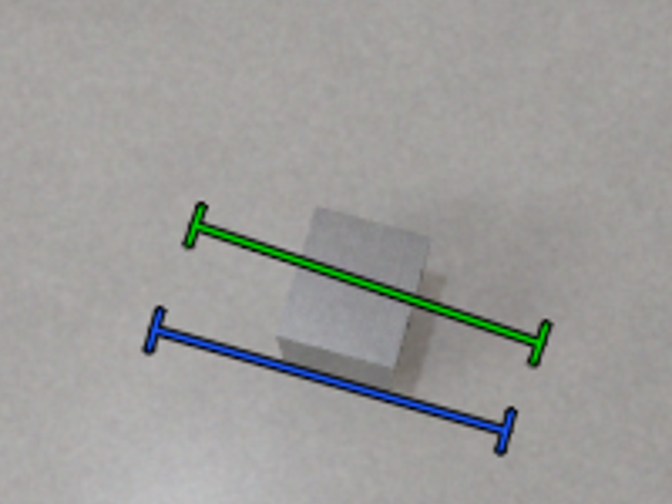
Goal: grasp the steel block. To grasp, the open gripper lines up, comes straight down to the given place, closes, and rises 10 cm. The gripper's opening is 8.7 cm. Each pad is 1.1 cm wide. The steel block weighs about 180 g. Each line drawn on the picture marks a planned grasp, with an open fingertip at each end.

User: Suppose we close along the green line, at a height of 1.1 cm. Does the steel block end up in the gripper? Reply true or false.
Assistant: true
